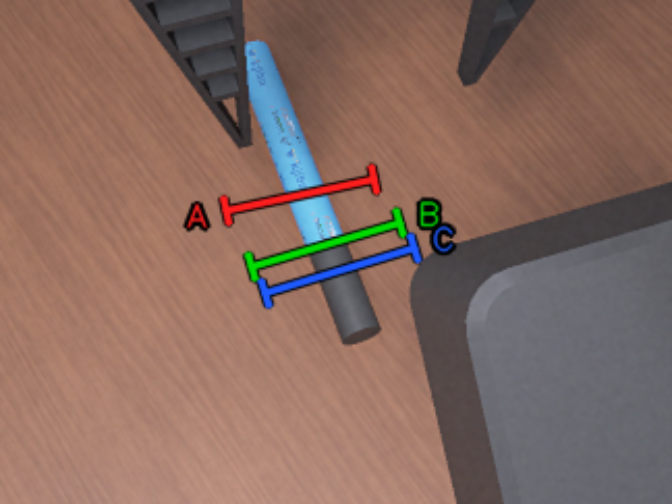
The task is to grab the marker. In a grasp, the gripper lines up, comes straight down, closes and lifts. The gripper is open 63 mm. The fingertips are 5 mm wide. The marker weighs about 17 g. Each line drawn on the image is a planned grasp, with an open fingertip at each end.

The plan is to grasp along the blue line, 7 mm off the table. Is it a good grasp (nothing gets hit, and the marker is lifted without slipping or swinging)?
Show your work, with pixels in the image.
Open fingertips: (265, 293) and (414, 248)
Way in: clear.
The fingers overlap it by 9 mm from their tips.
Width at the pads: 15 mm
Once gripped, the pads press on it head-on.
Weight: about 17 g
Center of mass: (302, 185), 41 mm horizontally from the middle of where it's gripped
The pads can hold that.
Answer: Yes.
